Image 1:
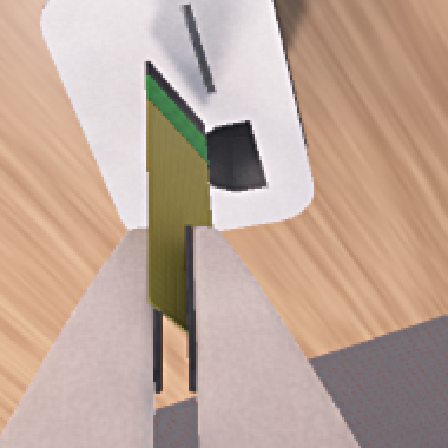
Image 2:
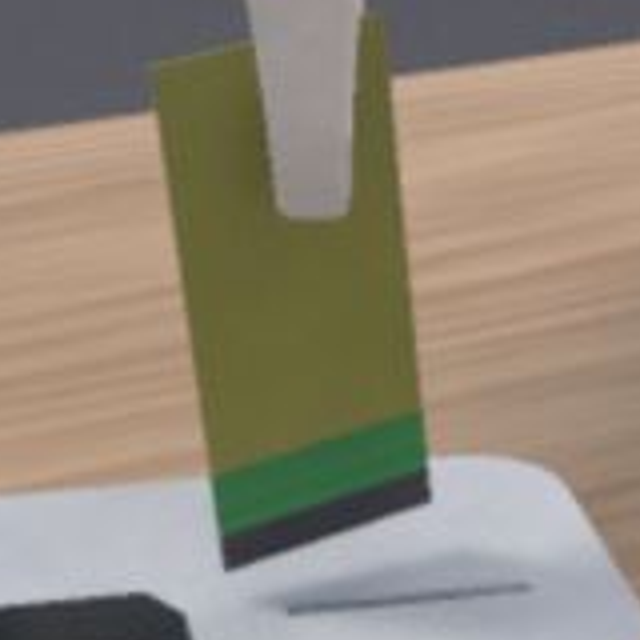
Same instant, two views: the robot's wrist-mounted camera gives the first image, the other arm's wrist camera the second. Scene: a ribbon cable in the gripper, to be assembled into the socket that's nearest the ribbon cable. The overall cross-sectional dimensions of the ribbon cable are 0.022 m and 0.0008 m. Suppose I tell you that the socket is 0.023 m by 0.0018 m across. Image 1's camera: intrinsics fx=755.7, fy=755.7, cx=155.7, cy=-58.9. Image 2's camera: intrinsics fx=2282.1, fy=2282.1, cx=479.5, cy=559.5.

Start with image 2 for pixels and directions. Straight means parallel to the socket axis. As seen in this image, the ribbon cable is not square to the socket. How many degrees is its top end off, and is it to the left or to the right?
6 degrees, to the left

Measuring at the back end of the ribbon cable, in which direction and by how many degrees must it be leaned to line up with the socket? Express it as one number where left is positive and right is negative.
-6°

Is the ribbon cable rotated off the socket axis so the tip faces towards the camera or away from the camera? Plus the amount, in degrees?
1° away

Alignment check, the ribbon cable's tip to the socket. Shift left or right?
right

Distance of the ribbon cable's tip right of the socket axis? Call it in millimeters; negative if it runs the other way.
-7.4

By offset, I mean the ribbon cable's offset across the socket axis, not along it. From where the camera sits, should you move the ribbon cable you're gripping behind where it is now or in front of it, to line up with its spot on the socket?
In front

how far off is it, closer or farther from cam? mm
farther, 5.0 mm

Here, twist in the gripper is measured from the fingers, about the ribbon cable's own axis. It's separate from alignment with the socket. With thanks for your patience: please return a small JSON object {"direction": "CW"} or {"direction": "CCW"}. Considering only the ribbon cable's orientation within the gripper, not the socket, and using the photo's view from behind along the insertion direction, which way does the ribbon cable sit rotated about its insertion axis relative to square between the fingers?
{"direction": "CCW"}

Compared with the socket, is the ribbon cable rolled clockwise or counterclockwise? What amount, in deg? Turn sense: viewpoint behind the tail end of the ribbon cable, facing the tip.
17° counterclockwise

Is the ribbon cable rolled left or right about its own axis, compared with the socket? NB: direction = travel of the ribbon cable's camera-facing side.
right
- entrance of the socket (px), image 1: (199, 51)
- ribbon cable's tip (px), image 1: (176, 93)
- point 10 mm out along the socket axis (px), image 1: (201, 84)
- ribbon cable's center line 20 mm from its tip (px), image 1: (180, 177)
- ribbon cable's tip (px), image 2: (329, 535)
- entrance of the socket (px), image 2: (408, 597)
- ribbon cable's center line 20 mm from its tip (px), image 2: (306, 342)
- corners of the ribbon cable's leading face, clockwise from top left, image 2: (224, 569), (426, 500), (431, 503), (228, 572)
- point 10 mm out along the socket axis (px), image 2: (409, 502)
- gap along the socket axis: 4.0 mm
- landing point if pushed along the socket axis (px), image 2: (330, 572)
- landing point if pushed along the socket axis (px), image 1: (176, 80)

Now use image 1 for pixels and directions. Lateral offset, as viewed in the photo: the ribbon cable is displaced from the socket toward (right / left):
Left

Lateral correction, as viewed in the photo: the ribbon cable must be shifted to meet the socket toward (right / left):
Right
